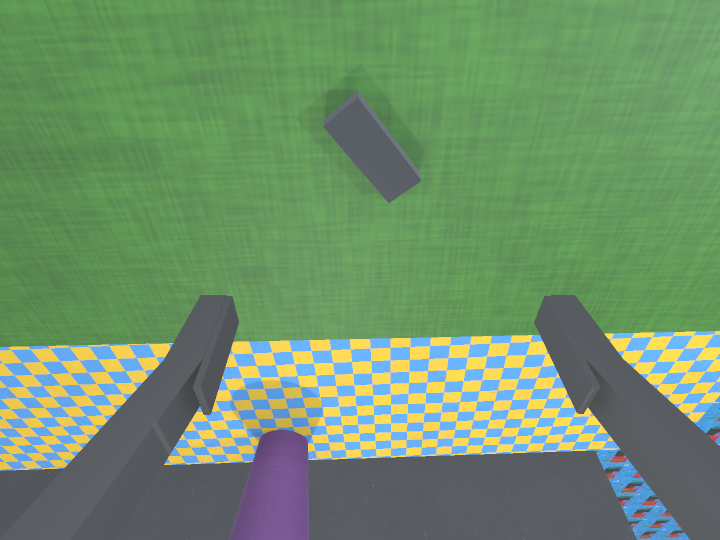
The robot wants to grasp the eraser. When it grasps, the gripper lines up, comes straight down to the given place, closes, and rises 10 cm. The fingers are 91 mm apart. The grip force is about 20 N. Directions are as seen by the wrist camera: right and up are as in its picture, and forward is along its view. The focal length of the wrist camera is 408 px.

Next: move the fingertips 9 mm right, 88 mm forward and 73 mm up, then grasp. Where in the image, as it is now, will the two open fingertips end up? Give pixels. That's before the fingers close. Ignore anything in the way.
[305, 151] and [481, 152]

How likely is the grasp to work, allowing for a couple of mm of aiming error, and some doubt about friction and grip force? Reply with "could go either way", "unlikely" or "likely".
likely

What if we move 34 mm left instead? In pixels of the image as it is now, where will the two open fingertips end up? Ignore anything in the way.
[124, 308] and [427, 309]

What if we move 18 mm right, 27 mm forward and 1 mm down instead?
[309, 303] and [556, 303]
